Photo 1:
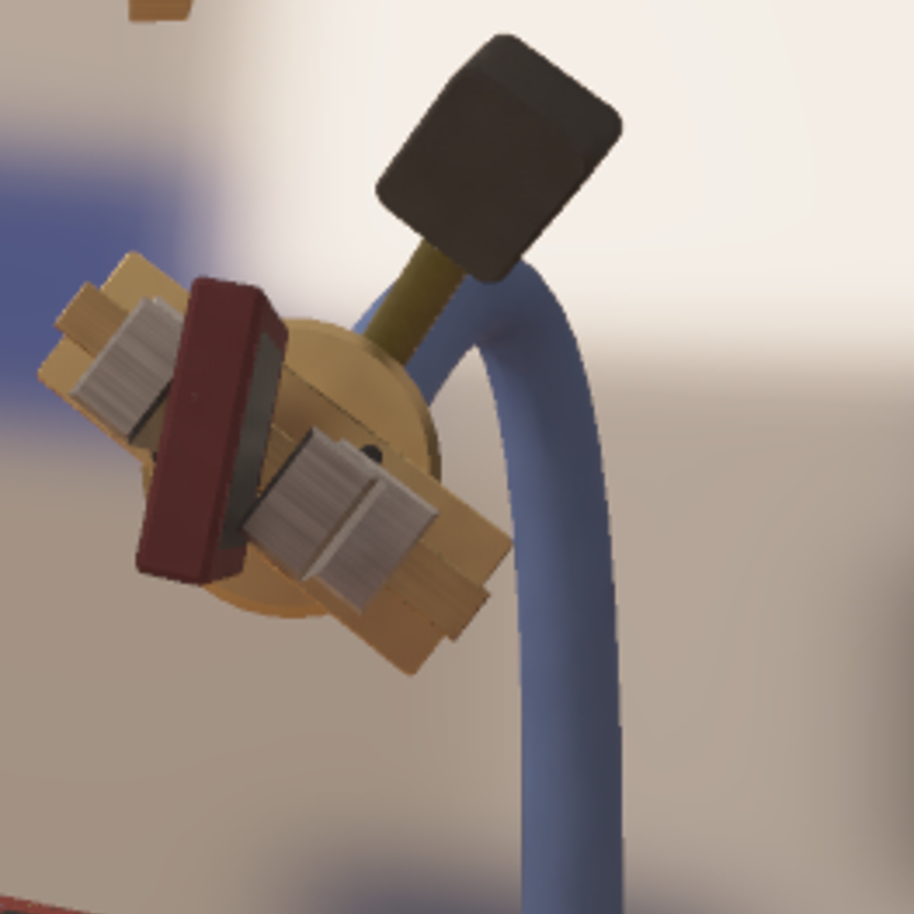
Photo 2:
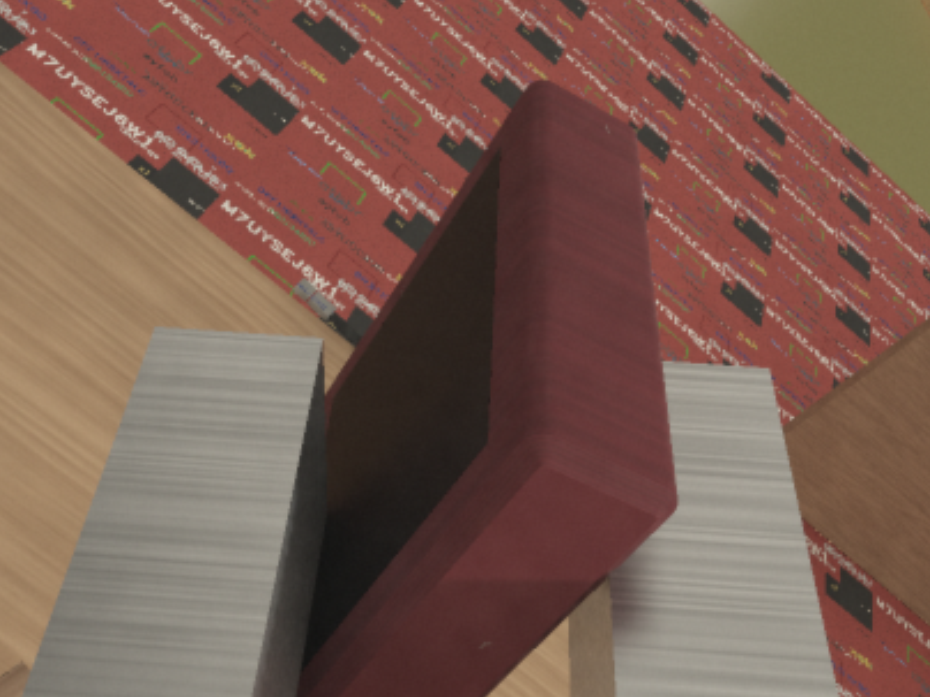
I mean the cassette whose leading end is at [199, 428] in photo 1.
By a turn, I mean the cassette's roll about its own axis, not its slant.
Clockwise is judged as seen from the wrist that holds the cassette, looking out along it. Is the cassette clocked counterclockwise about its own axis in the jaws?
no

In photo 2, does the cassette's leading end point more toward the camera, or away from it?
away

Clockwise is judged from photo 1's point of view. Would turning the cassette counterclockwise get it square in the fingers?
no

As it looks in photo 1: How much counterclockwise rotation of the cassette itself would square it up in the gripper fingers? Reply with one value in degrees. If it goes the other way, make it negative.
-26.5

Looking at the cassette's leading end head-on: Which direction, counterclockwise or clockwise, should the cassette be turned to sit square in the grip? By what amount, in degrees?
26.5° clockwise
